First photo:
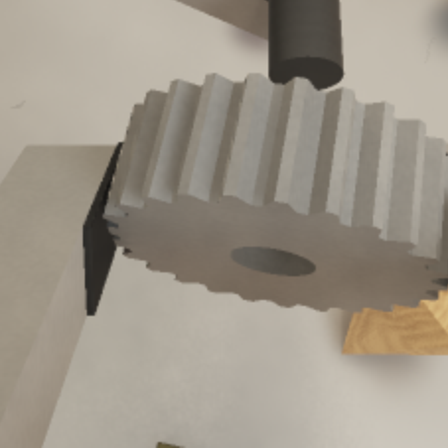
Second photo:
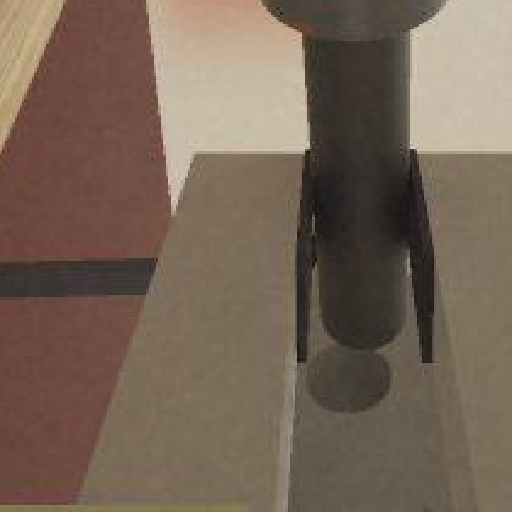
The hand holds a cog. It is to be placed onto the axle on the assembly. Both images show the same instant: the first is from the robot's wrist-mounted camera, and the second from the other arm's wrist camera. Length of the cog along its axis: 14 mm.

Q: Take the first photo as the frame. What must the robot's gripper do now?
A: Swing the cog's rear end 10° right, pivoting on its leading end. Shift the cog 0.23 cm right and 0.18 cm to the near side. Then slide it straight on.
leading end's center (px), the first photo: (290, 152)
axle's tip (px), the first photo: (306, 75)
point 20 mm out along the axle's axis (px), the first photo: (310, 220)
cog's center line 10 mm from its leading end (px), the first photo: (278, 227)
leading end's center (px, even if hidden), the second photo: (348, 376)
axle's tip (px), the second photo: (363, 311)
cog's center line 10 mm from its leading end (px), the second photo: (349, 432)
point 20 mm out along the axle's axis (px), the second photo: (366, 403)
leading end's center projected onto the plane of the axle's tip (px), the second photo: (346, 326)
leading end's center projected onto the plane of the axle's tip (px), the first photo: (289, 81)

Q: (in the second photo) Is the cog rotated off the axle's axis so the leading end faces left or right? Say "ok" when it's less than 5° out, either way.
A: ok
